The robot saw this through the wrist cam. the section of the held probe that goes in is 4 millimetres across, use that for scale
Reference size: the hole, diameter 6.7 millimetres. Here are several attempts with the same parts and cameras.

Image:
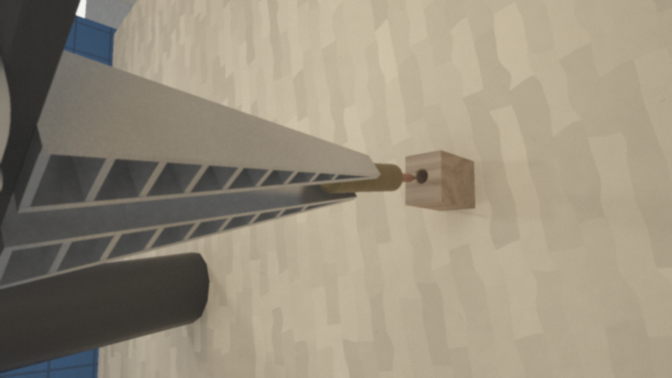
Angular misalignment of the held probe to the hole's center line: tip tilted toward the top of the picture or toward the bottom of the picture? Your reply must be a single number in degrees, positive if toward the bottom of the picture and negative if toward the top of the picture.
-6.7
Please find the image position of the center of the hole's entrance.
(421, 176)
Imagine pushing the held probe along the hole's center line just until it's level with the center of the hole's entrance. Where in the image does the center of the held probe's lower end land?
(418, 178)
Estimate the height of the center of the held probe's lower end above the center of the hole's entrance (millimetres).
1.6

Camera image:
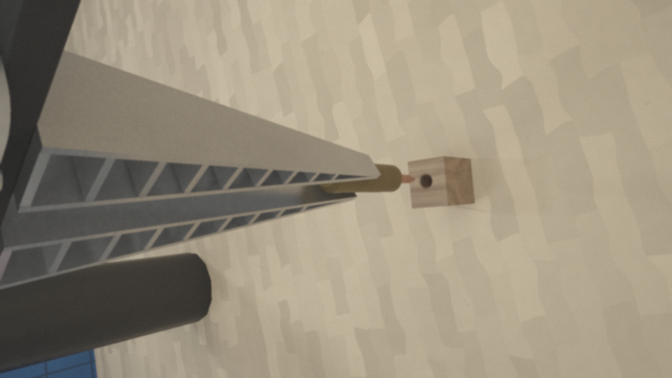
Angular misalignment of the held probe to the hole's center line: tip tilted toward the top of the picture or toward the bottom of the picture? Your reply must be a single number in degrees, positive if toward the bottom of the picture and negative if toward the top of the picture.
0.7
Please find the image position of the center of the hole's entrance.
(425, 181)
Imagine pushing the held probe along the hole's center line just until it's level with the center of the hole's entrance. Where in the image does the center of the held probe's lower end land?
(427, 179)
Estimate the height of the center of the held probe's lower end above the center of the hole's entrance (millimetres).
12.0

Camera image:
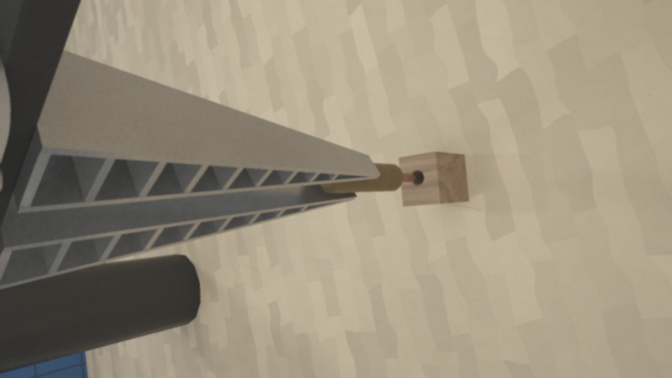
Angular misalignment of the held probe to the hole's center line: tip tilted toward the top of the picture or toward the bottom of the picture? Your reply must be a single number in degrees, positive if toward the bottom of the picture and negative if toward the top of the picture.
0.0
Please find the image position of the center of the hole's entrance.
(417, 178)
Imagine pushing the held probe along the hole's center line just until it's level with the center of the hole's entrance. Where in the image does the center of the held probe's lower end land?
(417, 178)
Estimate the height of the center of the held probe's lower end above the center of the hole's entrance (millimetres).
0.7

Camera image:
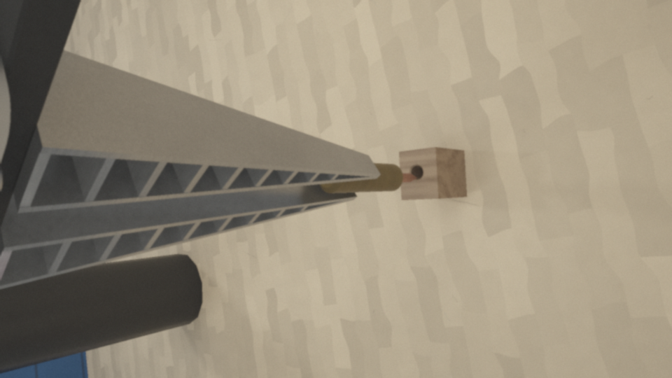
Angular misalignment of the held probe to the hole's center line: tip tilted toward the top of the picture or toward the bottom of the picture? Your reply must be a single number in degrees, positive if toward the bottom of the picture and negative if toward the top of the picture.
0.0
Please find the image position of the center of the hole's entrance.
(416, 172)
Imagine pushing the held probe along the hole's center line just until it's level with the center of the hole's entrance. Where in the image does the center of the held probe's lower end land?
(419, 177)
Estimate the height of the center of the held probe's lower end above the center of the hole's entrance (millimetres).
2.7
